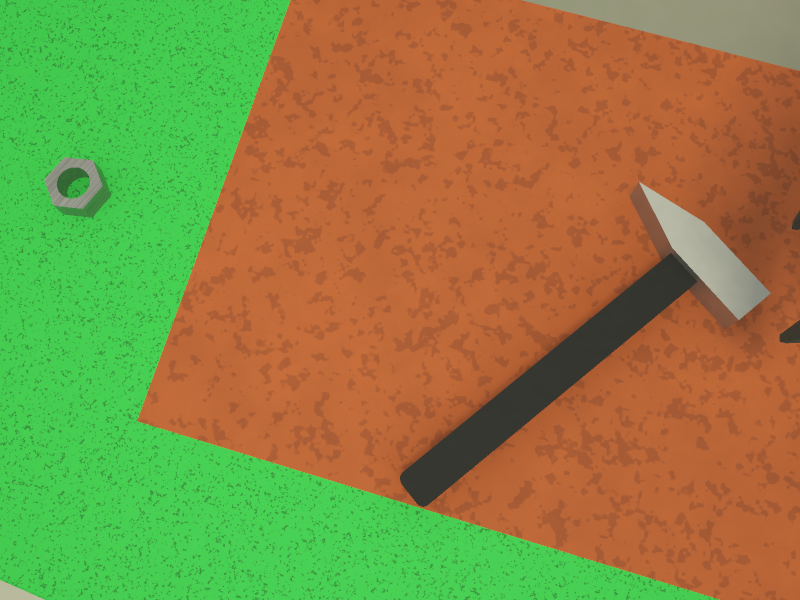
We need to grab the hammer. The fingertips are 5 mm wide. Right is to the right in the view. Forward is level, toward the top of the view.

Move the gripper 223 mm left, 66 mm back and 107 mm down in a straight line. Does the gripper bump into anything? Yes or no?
Yes
